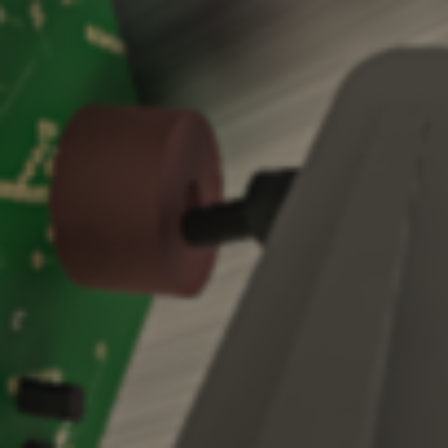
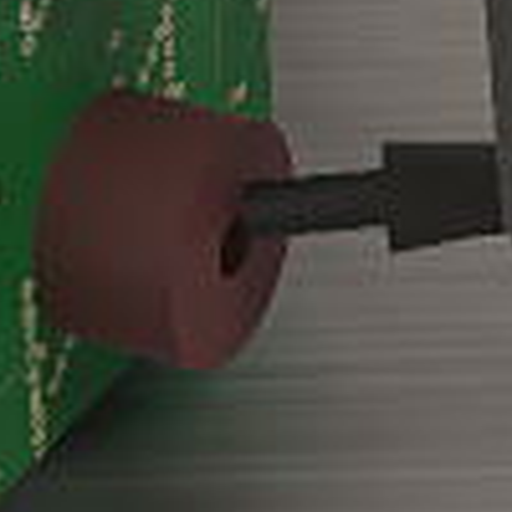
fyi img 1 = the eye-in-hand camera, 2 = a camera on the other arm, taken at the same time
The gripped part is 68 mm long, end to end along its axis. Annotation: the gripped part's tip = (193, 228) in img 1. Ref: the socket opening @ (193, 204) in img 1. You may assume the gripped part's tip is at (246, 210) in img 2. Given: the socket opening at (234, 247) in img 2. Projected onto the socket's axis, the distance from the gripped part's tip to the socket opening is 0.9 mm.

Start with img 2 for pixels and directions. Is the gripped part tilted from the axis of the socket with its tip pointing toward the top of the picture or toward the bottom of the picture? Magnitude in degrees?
20° down

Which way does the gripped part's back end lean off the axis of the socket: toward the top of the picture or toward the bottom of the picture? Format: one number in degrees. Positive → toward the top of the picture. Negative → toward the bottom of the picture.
20

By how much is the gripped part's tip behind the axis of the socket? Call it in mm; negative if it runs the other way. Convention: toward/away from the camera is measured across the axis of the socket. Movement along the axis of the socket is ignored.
-2

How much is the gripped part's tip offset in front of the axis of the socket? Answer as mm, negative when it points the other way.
2

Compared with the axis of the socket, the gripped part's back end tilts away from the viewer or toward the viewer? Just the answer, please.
away
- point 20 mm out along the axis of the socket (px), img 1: (420, 215)
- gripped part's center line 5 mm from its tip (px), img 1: (237, 220)
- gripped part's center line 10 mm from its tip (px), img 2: (405, 195)
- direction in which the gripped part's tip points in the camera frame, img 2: [-0.99, 0.09, 0.10]
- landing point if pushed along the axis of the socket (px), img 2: (233, 206)
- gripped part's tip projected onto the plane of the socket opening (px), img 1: (183, 228)
